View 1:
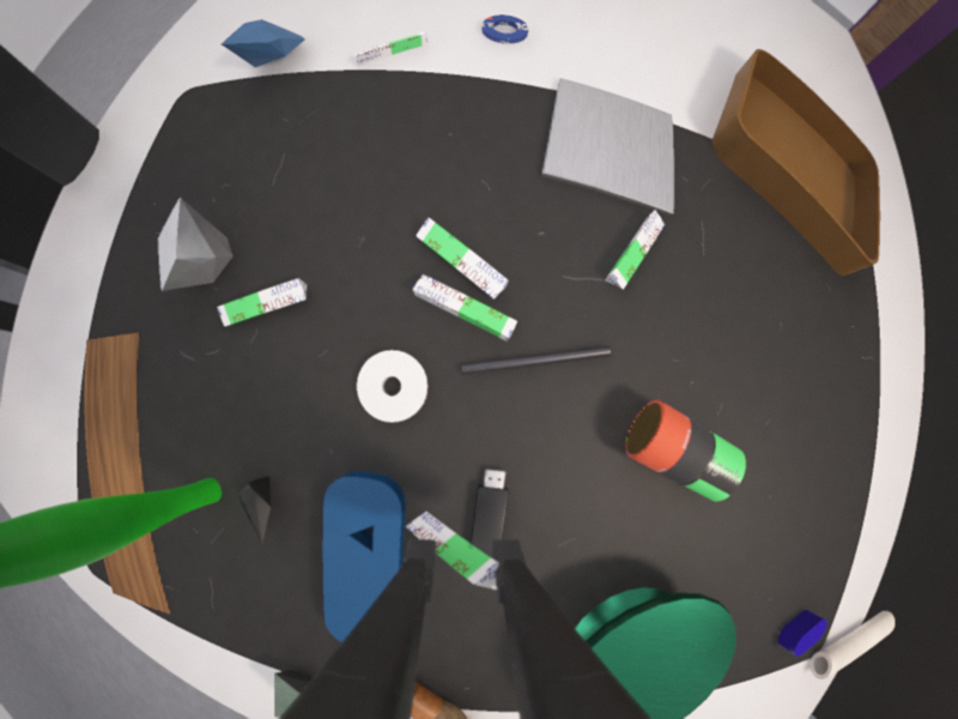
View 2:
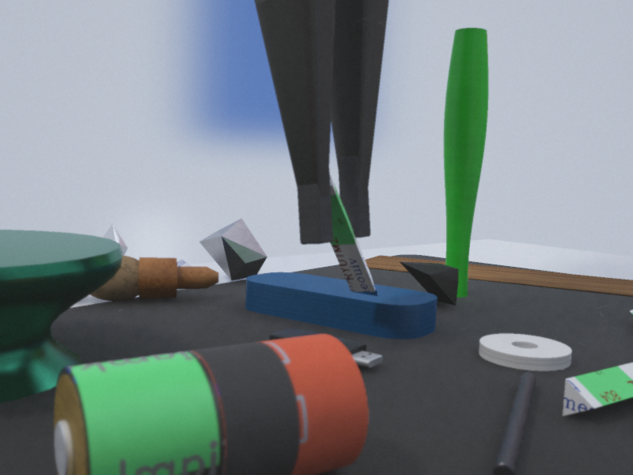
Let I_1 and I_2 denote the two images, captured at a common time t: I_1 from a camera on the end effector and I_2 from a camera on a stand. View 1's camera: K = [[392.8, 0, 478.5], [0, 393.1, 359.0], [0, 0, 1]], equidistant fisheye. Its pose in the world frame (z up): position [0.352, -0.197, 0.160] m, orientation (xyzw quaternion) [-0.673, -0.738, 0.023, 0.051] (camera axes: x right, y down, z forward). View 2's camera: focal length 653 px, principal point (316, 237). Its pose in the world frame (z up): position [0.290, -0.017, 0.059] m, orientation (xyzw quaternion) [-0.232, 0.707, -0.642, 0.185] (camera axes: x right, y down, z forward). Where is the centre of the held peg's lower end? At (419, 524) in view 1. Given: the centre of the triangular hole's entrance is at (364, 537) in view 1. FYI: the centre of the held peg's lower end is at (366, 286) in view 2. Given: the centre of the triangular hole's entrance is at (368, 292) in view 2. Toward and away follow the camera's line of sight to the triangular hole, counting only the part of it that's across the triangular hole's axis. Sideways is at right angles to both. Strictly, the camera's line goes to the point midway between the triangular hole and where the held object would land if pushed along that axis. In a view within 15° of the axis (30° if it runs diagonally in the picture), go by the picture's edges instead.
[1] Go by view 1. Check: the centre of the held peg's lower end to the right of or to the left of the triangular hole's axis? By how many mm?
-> Right, 15.8 mm
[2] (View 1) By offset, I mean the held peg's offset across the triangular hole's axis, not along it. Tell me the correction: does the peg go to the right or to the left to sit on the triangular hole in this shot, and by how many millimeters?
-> To the left, 15.8 millimeters
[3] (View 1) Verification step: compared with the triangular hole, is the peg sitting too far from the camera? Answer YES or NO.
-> NO
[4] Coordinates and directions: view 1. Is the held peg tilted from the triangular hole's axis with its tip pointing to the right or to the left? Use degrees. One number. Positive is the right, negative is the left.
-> -33
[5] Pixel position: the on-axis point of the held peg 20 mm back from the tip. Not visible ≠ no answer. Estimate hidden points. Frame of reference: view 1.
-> (447, 547)
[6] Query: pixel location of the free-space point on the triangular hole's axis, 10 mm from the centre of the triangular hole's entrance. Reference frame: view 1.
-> (358, 546)
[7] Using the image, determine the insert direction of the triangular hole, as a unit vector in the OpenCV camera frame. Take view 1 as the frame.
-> [-0.04, 0.10, 0.99]
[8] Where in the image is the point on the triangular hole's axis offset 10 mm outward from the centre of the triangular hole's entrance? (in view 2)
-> (369, 266)
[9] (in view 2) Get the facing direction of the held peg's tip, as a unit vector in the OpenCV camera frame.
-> [0.35, 0.79, 0.50]
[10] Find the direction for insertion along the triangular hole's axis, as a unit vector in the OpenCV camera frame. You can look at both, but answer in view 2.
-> [-0.04, 0.99, 0.11]
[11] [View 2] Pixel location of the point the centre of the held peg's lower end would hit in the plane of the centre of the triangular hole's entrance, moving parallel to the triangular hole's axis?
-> (365, 305)
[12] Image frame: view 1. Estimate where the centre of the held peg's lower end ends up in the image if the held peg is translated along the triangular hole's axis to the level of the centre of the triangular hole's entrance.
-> (421, 518)
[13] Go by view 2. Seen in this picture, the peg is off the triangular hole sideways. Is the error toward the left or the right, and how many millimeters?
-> Toward the left, 1.0 mm
